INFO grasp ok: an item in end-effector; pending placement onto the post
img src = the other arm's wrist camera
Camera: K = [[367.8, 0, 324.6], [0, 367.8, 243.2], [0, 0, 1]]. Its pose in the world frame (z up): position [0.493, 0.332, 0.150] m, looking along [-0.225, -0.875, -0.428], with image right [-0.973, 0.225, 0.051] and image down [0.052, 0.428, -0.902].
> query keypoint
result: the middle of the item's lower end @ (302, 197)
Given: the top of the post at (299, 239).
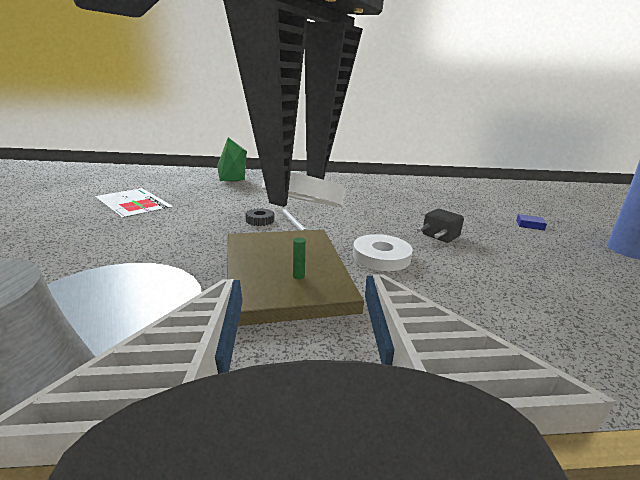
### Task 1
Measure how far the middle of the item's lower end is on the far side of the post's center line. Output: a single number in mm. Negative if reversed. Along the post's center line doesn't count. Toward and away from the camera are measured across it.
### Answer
-11
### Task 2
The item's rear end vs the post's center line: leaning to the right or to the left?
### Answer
Right
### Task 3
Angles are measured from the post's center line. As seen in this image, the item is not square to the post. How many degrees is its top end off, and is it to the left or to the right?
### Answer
11 degrees, to the right
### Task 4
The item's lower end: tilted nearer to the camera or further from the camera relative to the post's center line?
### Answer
Nearer
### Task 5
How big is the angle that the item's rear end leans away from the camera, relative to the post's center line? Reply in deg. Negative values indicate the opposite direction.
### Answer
22
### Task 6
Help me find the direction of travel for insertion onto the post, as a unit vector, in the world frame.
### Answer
[0.00, 0.00, -1.00]
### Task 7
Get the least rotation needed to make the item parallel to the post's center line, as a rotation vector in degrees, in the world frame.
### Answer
[-20, 15, 0]
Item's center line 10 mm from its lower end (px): (305, 182)
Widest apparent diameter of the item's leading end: 82 px
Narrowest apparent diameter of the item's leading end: 6 px
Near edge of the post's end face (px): (299, 242)
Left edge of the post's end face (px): (293, 239)
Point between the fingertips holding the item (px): (297, 194)
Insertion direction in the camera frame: [-0.05, 0.90, 0.43]
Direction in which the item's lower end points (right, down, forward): [-0.21, 0.98, 0.04]
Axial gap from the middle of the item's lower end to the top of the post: 35 mm
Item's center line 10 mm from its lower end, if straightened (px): (302, 182)
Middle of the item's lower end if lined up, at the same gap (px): (300, 192)
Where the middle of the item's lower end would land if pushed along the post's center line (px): (300, 246)
